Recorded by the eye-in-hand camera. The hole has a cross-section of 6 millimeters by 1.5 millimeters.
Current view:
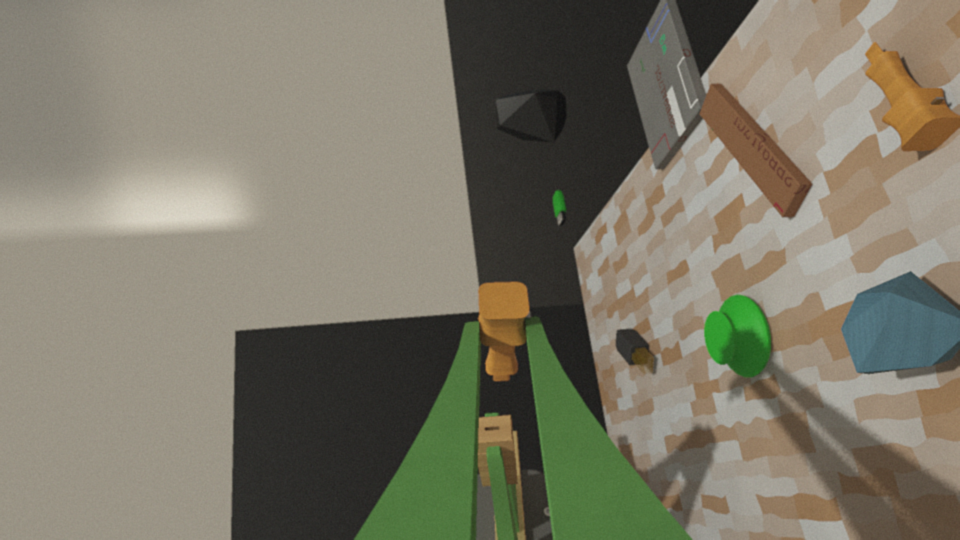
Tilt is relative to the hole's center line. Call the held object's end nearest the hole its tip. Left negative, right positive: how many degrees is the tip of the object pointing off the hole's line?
-4.9°

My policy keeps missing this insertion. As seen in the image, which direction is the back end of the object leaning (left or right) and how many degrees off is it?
Right, 4.9 degrees

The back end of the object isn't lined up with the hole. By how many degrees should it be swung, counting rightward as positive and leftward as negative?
-4.9°

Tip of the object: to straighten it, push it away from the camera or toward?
Away

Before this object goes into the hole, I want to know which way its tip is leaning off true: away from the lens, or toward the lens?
Toward the lens

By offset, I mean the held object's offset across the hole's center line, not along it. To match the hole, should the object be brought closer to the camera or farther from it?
Closer

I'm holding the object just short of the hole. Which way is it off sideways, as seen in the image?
Right.

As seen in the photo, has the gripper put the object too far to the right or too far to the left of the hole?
It has put it too far to the right.
